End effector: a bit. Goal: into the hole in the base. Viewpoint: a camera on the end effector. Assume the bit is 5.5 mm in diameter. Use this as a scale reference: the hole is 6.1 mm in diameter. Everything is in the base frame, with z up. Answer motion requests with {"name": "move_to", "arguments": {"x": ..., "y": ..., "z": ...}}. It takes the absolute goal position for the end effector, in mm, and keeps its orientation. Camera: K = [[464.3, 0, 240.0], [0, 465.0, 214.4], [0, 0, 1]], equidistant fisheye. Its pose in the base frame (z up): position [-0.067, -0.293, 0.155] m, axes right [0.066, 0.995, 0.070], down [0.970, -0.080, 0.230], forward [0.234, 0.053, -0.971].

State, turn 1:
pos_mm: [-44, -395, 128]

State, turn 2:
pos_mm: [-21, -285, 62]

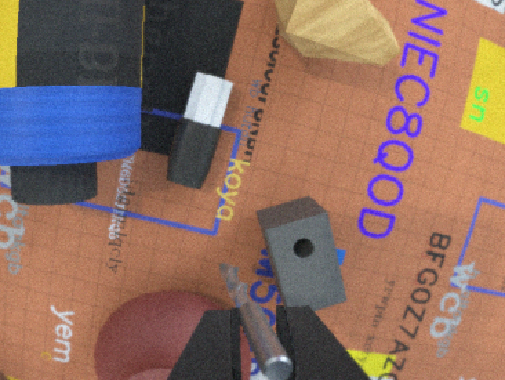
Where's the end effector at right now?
[-21, -285, 62]
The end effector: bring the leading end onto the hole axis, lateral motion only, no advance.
{"name": "move_to", "arguments": {"x": -24, "y": -262, "z": 62}}
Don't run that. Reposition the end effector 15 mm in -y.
{"name": "move_to", "arguments": {"x": -21, "y": -300, "z": 62}}
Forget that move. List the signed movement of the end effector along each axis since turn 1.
[23, 110, -66]
